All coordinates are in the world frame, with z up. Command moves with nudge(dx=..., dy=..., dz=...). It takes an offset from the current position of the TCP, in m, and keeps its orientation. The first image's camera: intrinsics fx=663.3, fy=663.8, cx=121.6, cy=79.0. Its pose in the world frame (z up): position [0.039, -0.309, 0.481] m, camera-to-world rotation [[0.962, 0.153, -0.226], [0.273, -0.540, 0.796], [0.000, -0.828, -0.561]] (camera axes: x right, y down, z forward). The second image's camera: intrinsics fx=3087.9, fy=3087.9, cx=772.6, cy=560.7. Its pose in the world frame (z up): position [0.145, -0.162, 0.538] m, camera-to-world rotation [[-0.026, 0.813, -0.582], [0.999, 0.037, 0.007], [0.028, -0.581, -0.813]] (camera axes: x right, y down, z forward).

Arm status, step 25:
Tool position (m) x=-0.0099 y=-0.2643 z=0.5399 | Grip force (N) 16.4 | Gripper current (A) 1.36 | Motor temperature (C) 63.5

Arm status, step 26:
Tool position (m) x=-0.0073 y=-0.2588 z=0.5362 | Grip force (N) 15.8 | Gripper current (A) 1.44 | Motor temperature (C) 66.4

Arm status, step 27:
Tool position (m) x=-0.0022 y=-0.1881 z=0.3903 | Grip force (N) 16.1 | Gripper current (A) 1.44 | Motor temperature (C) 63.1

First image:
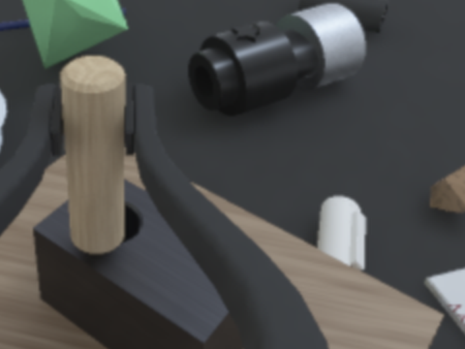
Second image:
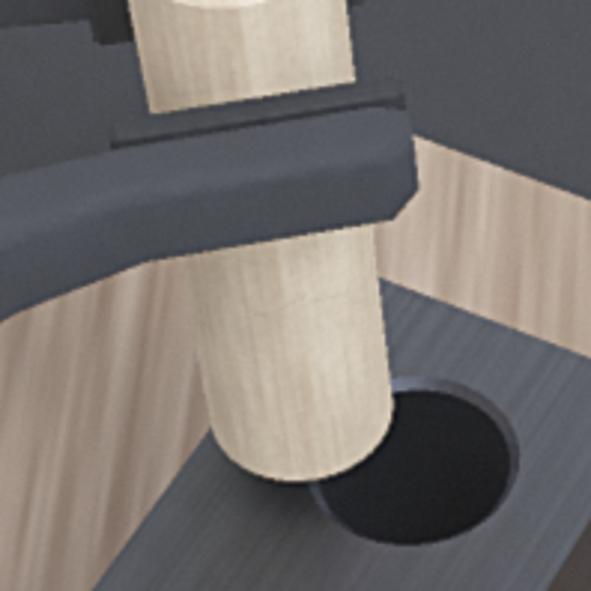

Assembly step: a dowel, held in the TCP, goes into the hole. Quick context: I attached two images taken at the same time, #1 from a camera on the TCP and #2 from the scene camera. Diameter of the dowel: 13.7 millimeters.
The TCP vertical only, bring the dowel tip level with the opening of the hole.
nudge(dx=0.0000, dy=0.0000, dz=-0.0025)

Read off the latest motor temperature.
63.1 C

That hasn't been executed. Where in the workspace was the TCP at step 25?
x=-0.0099 y=-0.2643 z=0.5399
